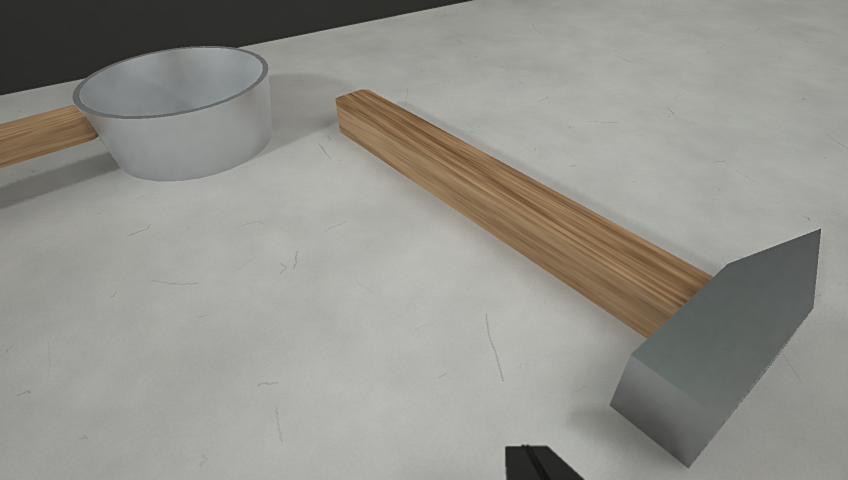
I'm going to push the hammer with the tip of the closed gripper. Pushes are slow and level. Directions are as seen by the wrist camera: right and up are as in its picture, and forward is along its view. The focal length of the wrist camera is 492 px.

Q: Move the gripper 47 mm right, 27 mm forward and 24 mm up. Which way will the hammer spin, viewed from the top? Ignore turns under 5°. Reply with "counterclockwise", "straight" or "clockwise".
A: straight
